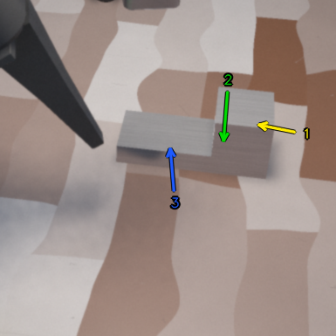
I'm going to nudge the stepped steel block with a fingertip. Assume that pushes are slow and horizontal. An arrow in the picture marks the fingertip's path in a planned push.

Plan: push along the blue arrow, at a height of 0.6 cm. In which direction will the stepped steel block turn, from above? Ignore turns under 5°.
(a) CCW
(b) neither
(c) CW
c
